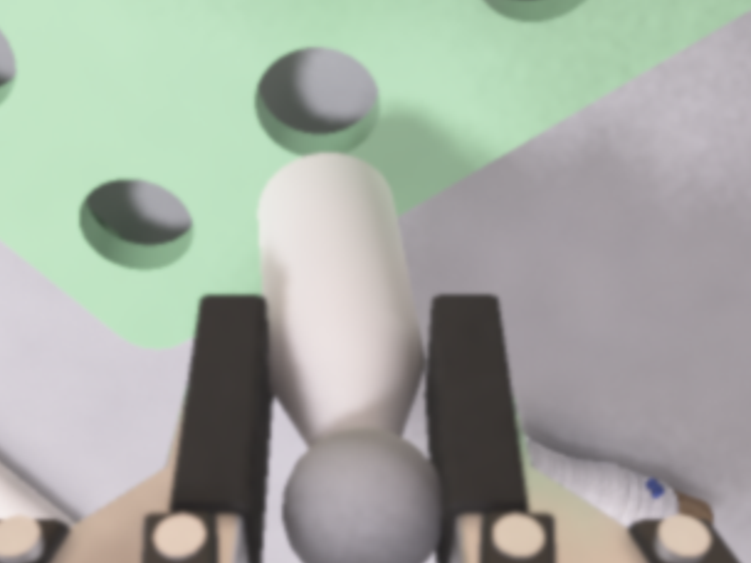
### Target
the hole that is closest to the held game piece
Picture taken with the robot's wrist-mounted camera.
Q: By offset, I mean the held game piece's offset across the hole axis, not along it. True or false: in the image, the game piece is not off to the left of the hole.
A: True
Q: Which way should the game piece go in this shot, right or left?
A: It should go left.
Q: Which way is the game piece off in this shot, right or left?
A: It's off to the right.
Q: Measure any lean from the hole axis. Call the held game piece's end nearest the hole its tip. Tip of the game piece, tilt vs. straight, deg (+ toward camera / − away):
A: -2°
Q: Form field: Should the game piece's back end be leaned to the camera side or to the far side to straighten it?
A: The back end should be leaned 2° to the far side.
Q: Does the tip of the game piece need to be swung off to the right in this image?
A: Yes.
